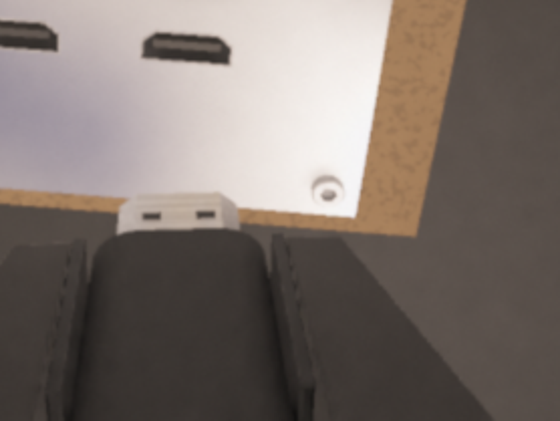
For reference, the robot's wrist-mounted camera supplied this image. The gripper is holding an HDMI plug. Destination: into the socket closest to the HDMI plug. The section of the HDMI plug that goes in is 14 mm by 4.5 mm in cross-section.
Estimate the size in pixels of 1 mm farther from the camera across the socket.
5.4
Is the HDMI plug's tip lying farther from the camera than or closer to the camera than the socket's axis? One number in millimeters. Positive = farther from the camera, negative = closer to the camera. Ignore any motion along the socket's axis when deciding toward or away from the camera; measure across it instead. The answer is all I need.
2.8
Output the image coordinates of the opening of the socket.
(186, 47)
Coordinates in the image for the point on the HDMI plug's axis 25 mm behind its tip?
(181, 396)
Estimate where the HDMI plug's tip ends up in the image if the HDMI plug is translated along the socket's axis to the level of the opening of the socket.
(192, 63)
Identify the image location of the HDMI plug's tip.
(178, 207)
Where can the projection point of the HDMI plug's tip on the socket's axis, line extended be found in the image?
(170, 187)
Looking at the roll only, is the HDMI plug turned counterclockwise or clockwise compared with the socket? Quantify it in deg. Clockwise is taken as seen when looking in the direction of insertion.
Counterclockwise, 4 degrees
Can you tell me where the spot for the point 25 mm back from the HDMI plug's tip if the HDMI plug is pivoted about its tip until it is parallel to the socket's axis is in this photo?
(159, 402)
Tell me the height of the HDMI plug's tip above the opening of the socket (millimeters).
34.4 mm
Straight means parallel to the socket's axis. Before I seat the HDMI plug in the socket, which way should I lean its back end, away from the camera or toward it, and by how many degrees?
Away from the camera, by 2 degrees.
